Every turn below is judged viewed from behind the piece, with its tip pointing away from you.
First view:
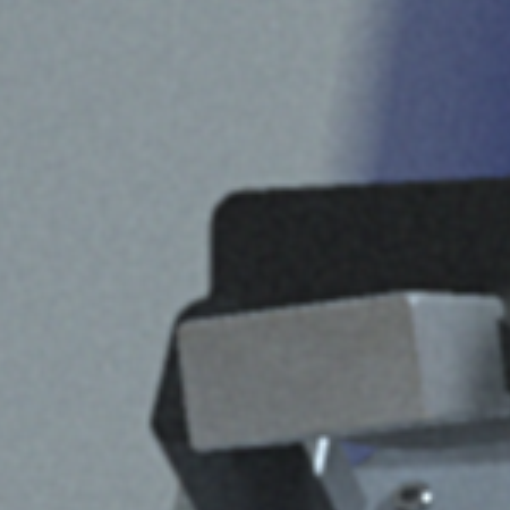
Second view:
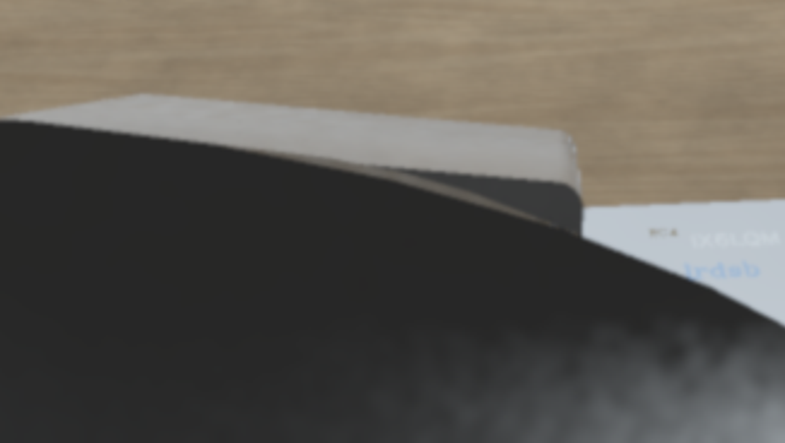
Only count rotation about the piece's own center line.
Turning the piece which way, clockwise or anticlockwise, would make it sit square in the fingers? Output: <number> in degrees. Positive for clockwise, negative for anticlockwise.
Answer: -5
